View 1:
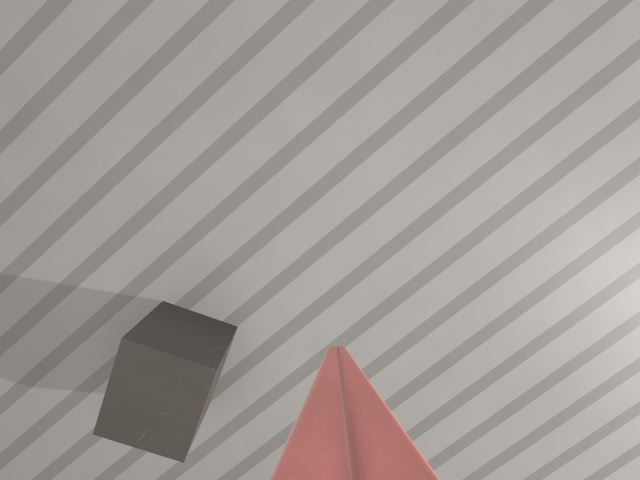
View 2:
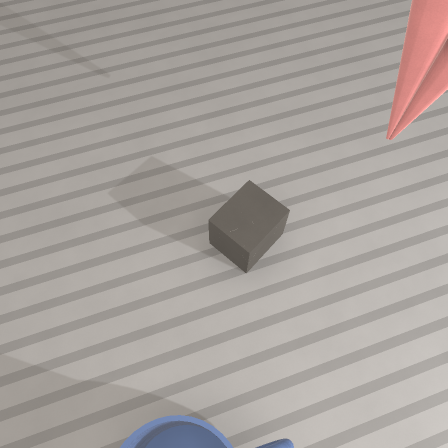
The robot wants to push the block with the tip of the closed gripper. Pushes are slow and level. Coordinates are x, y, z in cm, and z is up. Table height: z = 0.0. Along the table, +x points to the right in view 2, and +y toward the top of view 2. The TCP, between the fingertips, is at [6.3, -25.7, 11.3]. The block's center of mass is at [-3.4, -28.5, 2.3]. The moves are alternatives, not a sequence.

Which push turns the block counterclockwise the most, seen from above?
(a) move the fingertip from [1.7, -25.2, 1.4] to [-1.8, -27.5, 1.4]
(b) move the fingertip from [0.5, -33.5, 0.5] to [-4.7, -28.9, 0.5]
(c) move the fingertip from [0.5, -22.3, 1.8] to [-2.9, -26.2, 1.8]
(c)

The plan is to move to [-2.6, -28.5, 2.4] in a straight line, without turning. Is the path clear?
No
